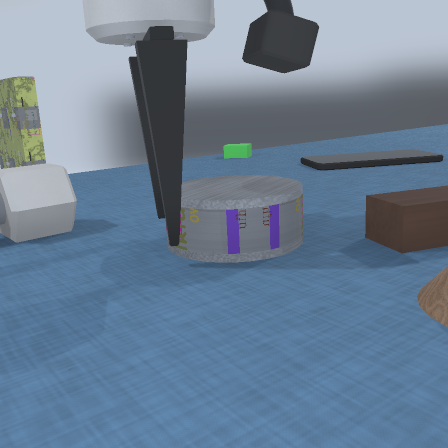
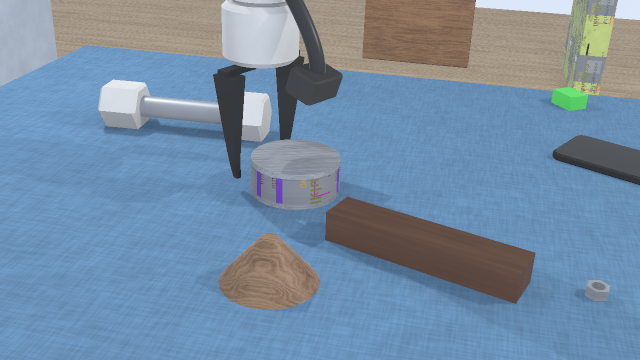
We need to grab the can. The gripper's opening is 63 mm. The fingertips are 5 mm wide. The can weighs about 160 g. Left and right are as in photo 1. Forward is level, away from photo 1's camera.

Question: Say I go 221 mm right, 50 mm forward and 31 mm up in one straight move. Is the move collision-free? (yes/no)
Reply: no
